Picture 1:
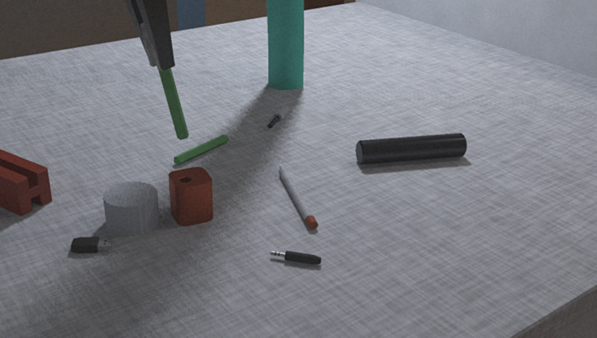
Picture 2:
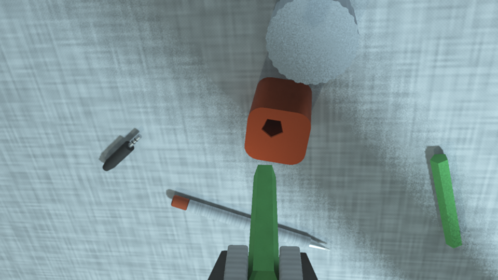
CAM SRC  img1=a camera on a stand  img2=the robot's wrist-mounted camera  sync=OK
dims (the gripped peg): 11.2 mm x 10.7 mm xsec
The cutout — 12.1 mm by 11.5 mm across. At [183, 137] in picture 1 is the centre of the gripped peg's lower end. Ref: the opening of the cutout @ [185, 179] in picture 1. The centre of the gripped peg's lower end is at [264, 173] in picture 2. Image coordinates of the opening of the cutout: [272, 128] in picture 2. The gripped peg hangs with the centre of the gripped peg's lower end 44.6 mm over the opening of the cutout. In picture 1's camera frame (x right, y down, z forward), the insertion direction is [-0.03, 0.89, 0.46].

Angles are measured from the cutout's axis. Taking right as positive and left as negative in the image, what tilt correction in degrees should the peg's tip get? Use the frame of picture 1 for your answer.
-11°
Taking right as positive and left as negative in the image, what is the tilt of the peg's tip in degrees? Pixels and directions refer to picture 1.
11°
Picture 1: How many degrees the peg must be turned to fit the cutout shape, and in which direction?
7° clockwise
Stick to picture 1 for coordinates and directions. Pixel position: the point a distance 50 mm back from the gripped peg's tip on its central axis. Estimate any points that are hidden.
[169, 87]
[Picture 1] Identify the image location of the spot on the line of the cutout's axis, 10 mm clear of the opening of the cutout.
[184, 170]
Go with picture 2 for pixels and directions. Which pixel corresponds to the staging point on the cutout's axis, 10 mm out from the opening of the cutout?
[271, 136]
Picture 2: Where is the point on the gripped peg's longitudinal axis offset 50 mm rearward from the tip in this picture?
[264, 230]
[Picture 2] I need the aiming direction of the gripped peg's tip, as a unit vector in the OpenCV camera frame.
[0.04, -0.38, 0.92]
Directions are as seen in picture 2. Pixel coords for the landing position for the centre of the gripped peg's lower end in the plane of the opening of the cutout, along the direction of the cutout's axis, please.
[272, 128]
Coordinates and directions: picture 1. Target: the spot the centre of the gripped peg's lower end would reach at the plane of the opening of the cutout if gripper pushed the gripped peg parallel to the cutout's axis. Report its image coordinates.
[185, 179]
